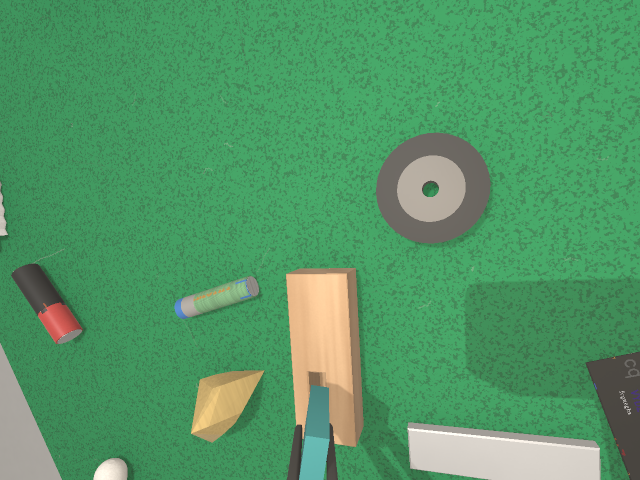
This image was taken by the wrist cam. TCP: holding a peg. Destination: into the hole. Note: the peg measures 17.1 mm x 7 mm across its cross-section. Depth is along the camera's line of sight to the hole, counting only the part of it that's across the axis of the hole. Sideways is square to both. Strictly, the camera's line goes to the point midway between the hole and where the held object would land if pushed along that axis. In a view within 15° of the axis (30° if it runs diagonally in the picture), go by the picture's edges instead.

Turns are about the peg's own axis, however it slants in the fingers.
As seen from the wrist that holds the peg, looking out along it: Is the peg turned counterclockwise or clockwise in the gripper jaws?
clockwise
